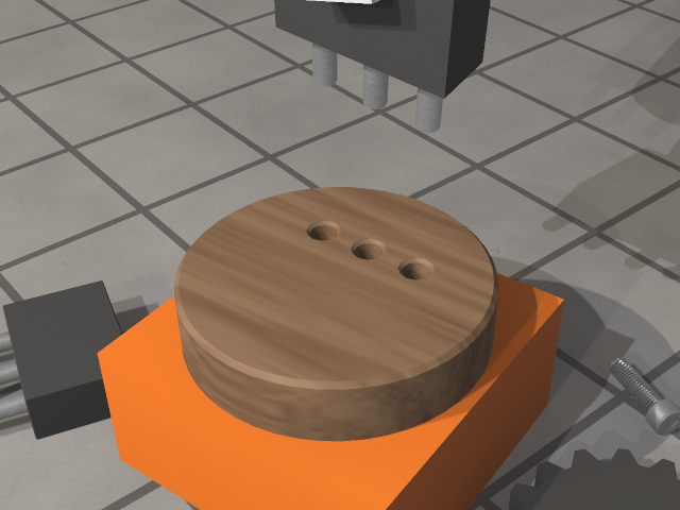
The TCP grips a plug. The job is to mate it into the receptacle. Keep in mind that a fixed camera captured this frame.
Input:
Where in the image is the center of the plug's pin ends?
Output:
[375, 101]
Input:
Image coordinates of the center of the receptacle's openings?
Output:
[368, 249]
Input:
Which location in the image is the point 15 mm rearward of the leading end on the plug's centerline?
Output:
[377, 35]
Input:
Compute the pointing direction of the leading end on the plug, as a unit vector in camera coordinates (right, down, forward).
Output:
[0.00, 0.68, 0.73]
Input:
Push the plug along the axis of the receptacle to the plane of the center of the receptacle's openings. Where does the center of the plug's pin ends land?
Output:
[373, 246]
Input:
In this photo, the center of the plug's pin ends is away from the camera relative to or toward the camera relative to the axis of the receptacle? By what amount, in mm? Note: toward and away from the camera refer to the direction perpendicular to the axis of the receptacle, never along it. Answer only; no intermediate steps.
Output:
1.0 mm away
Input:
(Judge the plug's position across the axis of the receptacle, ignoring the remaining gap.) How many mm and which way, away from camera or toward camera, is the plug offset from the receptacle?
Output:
1.0 mm away from the camera.
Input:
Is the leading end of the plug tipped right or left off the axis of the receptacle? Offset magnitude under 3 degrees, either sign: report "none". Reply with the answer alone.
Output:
none
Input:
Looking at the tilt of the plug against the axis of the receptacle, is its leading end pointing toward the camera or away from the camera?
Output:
Away
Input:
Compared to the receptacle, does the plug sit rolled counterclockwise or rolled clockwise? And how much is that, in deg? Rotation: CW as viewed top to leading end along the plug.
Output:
0 degrees
